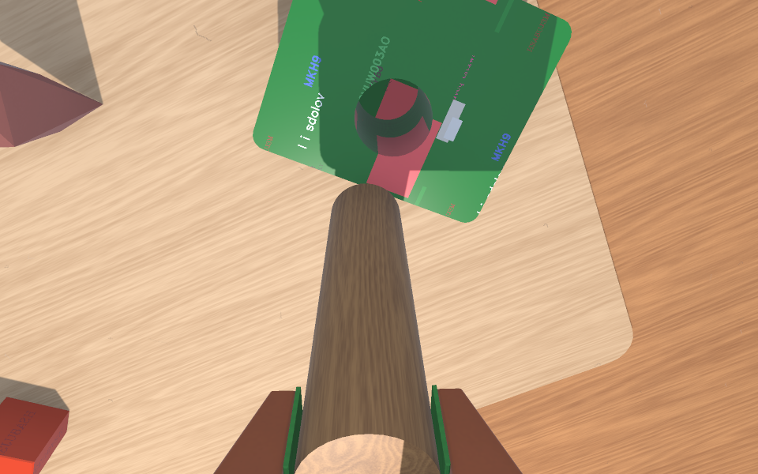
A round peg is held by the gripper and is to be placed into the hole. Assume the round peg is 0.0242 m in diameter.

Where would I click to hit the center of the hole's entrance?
(393, 118)
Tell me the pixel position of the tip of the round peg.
(365, 216)
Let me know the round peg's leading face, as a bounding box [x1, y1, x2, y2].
[331, 183, 400, 246]
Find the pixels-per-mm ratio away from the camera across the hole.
3.1
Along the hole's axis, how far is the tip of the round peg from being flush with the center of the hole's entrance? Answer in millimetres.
Hard to tell from nearly end-on: about 0 to 4 mm. A side view would help.
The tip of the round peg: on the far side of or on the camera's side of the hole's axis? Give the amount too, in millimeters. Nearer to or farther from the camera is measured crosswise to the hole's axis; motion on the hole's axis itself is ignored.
far side, 33 mm
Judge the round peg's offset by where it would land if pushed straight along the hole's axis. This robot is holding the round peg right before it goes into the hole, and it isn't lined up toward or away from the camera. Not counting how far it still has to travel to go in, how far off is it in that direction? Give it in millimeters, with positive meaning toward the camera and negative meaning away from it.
-33 mm
